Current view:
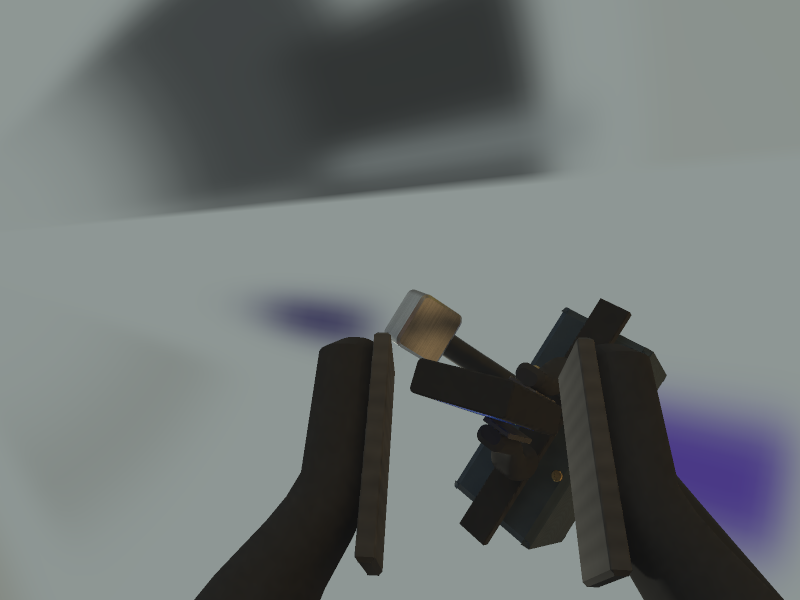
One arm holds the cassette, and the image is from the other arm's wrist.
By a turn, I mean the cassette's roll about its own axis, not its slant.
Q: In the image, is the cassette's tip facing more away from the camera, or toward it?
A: toward

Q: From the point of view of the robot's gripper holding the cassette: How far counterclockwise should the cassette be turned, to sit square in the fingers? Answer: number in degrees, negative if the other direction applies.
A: 18

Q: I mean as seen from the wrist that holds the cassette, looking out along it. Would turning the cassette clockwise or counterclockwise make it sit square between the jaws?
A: counterclockwise

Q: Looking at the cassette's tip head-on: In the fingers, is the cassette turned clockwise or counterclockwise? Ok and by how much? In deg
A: 18 degrees counterclockwise
